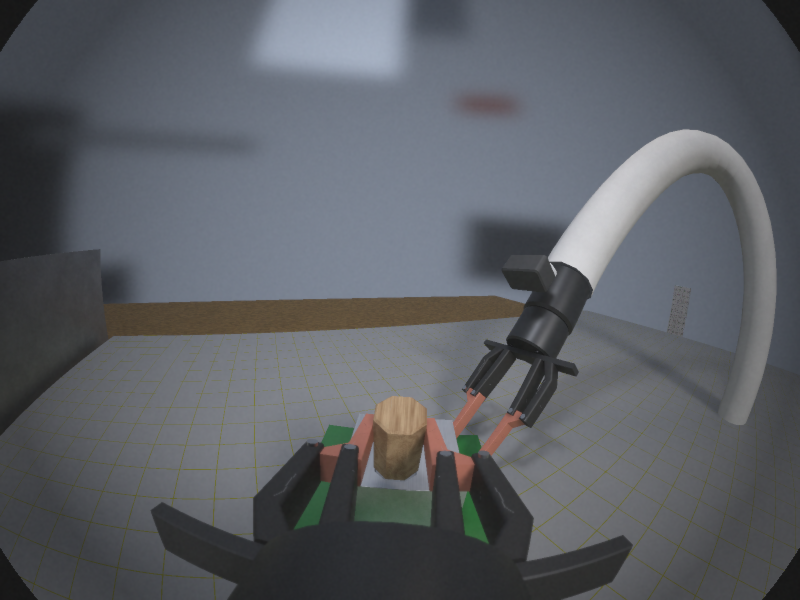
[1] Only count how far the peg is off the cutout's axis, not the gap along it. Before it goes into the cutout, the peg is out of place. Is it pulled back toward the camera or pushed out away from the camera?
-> Pulled back

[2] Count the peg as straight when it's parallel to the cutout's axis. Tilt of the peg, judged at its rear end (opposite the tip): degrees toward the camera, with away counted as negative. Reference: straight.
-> 14°

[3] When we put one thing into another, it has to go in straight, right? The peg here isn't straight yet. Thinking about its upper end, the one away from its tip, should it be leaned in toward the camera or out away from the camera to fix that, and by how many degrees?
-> Out away from the camera, 14 degrees.

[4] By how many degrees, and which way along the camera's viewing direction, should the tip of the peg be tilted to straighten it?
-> 14° toward the camera
